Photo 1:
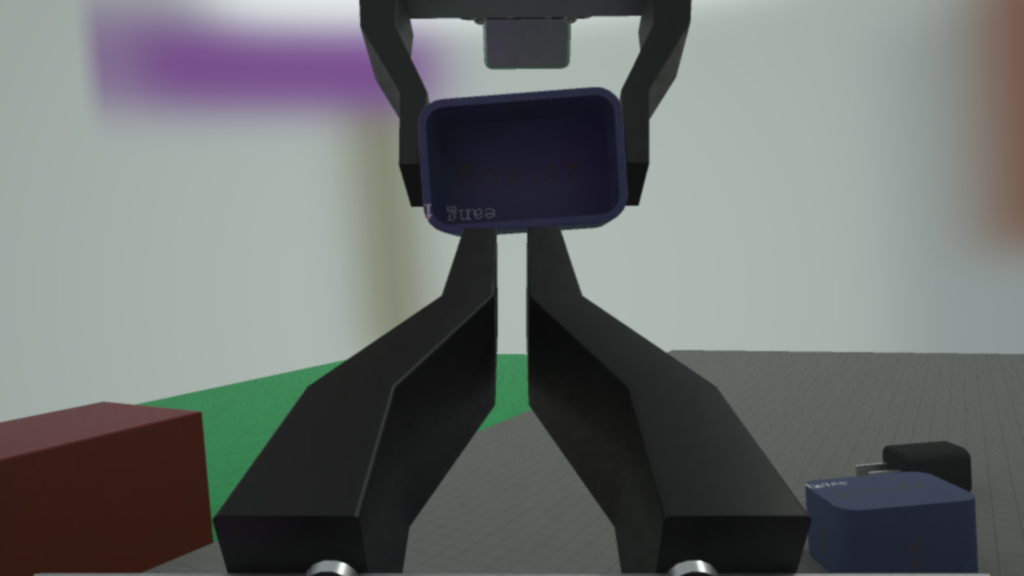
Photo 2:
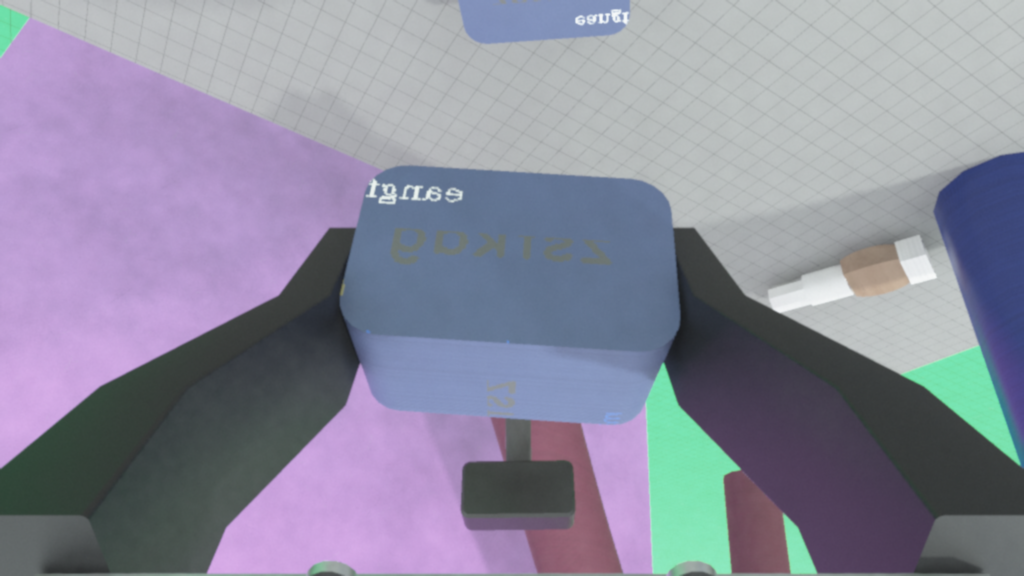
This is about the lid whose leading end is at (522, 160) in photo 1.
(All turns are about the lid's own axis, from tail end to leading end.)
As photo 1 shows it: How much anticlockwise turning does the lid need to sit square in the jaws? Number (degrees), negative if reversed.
-4
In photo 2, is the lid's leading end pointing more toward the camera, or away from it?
Away
